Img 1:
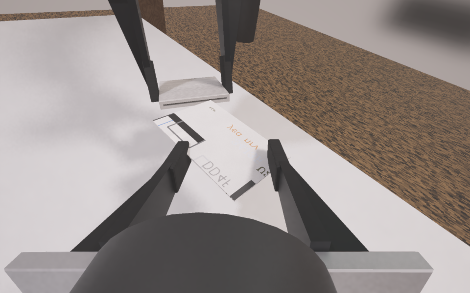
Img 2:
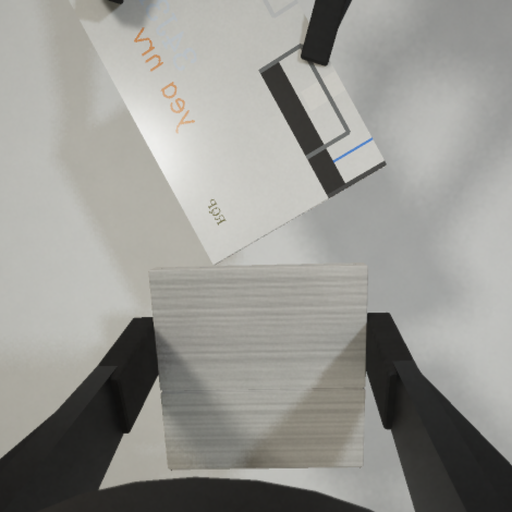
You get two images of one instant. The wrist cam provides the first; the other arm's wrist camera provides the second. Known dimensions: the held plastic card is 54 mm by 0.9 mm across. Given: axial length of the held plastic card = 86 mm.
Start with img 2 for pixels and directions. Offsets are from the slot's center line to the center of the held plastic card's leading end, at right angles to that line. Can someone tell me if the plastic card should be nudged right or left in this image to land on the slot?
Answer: It should be nudged left.

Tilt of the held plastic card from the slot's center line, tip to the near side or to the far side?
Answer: Near side

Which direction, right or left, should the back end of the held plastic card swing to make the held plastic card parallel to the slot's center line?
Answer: Right

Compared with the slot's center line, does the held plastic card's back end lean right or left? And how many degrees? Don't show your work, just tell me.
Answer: 27° left

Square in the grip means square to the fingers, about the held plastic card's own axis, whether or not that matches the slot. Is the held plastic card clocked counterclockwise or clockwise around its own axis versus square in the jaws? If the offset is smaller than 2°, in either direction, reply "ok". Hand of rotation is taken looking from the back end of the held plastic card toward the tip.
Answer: Clockwise

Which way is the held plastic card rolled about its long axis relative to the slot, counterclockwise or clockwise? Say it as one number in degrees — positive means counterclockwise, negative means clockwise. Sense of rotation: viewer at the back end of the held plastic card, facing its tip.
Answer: -3

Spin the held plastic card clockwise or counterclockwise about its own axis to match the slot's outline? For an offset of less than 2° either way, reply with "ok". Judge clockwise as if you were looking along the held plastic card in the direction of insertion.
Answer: Counterclockwise
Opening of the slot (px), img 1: (196, 101)
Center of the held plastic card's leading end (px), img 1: (184, 109)
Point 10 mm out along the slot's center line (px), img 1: (197, 105)
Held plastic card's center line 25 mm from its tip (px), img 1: (203, 125)
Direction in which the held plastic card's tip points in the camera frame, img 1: [-0.69, -0.56, 0.46]
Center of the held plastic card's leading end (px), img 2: (297, 216)
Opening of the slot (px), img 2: (258, 266)
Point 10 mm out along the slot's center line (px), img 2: (257, 229)
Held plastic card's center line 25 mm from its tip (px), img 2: (254, 136)
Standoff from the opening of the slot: 13 mm
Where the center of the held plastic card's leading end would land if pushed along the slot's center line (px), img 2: (298, 265)
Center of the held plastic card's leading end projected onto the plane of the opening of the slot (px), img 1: (182, 103)
